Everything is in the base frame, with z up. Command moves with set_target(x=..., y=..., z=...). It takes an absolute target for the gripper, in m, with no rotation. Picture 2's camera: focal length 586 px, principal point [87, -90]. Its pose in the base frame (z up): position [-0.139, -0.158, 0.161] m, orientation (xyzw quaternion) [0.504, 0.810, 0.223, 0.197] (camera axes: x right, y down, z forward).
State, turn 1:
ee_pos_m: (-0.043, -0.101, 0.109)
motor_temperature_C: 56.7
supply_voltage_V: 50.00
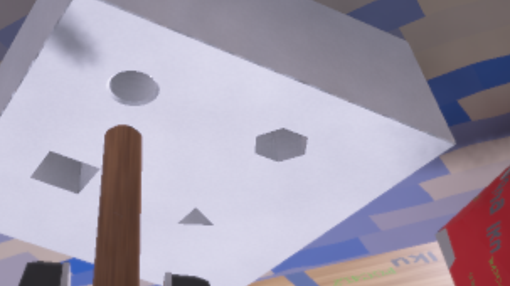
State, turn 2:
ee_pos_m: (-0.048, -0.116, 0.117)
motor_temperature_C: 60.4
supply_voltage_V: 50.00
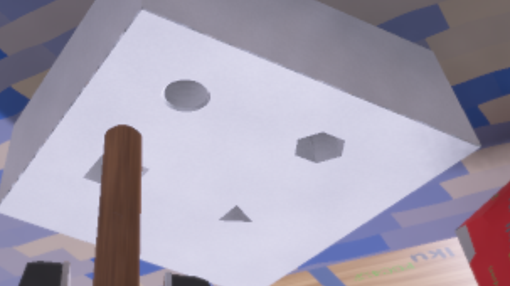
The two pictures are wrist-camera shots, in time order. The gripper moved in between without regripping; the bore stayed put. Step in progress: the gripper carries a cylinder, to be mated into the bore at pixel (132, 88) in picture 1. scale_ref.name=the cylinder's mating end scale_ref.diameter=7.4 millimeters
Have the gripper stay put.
set_target(x=-0.048, y=-0.116, z=0.117)
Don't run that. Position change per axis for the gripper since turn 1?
(-0.005, -0.015, 0.008)
